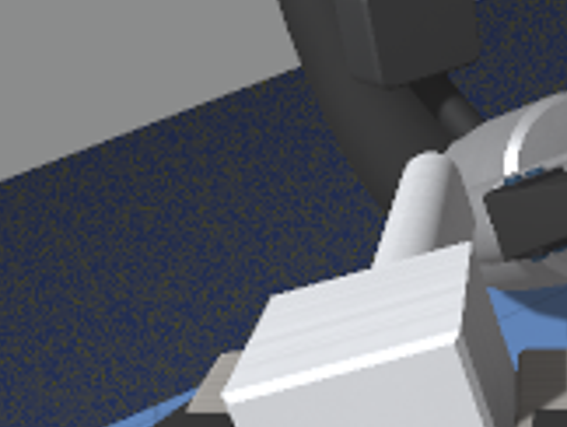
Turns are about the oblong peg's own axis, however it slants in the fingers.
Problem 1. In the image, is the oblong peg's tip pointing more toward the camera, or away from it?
away

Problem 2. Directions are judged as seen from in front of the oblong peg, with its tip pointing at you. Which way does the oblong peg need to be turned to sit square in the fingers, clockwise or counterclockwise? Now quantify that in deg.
counterclockwise, 16°

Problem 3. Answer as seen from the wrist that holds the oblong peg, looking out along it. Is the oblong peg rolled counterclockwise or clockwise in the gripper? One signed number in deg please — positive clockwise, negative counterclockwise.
-16
